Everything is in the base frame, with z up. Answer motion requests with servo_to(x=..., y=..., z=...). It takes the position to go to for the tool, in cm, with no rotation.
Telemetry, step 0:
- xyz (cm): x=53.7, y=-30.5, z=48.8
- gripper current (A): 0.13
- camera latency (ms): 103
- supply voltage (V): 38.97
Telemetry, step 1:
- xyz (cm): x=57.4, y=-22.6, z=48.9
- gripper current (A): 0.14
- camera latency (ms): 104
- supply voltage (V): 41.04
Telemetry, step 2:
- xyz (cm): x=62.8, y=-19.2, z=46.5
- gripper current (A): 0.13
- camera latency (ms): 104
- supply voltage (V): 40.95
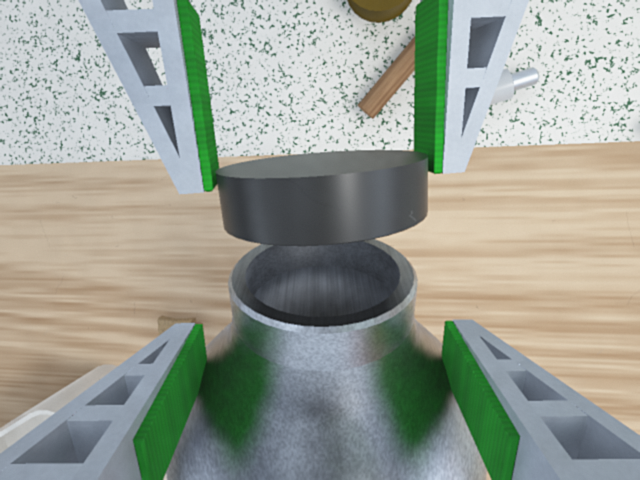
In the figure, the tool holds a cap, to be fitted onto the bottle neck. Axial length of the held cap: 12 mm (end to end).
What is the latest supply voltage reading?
40.95 V
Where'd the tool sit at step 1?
x=57.4, y=-22.6, z=48.9
